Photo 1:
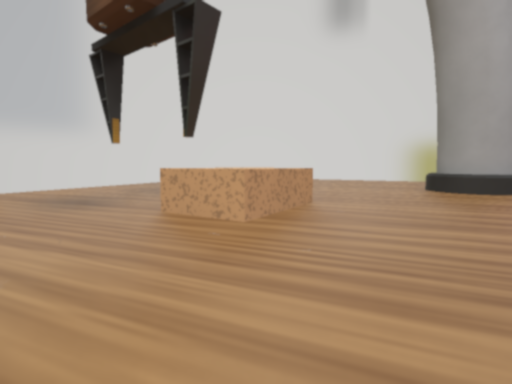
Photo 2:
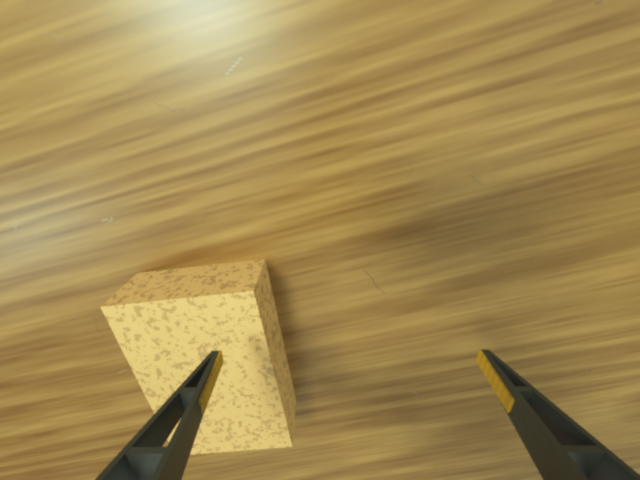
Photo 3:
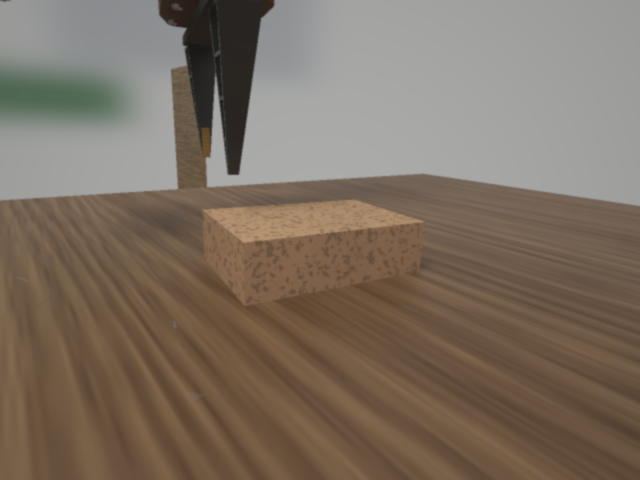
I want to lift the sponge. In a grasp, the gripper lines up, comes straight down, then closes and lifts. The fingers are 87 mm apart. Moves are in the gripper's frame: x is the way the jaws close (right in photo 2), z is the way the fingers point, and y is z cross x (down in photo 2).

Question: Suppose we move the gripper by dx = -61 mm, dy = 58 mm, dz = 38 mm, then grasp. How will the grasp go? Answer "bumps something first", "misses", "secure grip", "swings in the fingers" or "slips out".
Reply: secure grip

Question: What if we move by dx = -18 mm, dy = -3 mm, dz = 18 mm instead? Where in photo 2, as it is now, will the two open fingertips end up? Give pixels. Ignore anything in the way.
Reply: (189, 317) and (411, 316)

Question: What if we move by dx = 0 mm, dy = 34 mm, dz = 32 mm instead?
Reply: (251, 359) and (431, 359)

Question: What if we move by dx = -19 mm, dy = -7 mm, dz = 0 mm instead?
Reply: (162, 341) and (423, 340)

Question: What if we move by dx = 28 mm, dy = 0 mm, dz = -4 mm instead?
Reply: (302, 363) and (565, 362)
